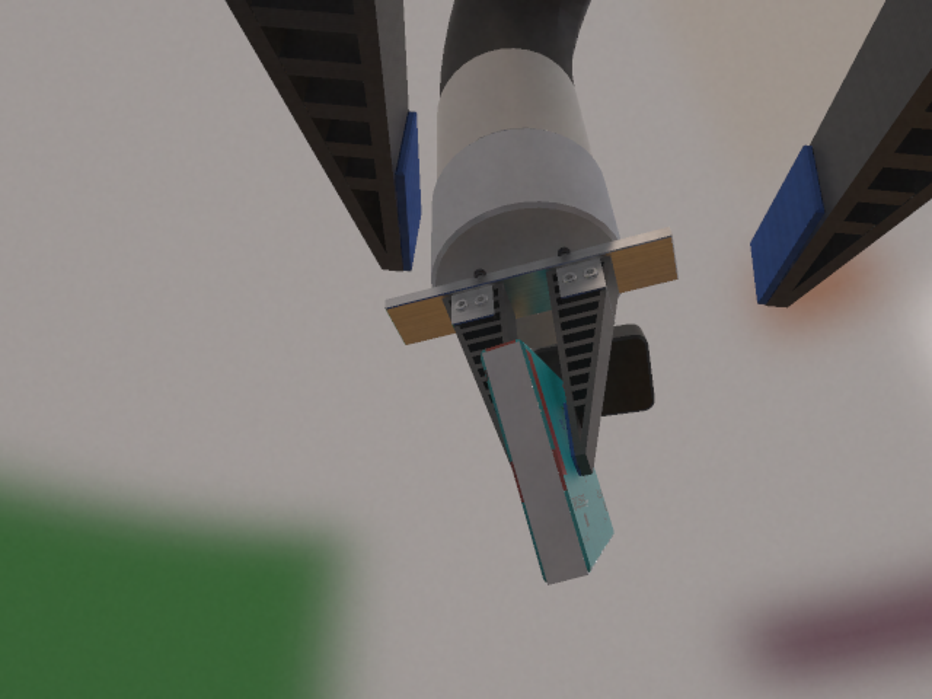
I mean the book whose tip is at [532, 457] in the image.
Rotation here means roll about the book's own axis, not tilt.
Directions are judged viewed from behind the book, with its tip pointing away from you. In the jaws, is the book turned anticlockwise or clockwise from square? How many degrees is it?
clockwise, 5°
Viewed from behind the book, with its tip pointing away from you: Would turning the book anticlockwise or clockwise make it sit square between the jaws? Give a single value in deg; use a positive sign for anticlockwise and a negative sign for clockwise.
5
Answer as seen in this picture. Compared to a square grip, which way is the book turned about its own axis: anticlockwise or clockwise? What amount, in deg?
anticlockwise, 5°
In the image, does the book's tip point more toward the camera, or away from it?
toward
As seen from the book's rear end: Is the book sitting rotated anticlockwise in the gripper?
no
